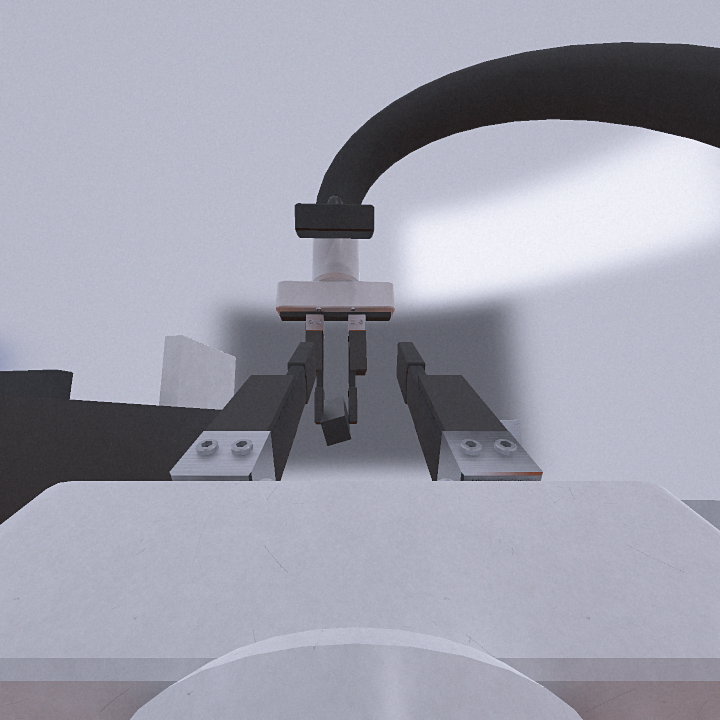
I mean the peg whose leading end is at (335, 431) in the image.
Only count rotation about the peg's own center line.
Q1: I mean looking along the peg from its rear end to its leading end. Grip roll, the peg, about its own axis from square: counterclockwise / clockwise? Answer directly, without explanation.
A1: clockwise
